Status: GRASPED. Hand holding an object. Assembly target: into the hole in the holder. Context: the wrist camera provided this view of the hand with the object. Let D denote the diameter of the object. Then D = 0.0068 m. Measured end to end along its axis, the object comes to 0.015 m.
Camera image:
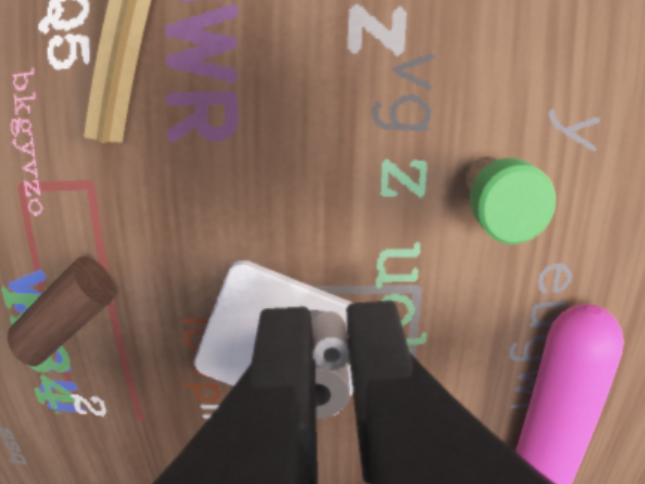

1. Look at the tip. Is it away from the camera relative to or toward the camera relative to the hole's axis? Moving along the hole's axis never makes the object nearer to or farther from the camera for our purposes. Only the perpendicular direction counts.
Toward

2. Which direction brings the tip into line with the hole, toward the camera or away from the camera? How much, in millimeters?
Away, 20.6 mm

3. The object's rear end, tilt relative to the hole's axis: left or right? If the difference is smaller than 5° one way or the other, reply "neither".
neither

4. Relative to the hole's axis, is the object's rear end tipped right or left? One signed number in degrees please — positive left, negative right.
0

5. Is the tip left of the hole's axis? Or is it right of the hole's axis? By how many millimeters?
Right, 3.4 mm

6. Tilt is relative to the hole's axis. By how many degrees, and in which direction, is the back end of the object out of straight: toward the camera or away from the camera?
11°, toward the camera
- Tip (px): (329, 326)
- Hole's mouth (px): (316, 395)
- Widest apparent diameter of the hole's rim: 30 px
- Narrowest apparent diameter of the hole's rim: 23 px
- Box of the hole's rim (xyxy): [300, 383, 331, 406]
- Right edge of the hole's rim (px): (331, 394)
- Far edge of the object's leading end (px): (329, 340)
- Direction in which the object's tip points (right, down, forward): [-0.14, -0.19, 0.97]
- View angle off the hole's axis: 40°
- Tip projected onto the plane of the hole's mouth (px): (328, 321)
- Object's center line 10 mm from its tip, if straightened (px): (330, 353)
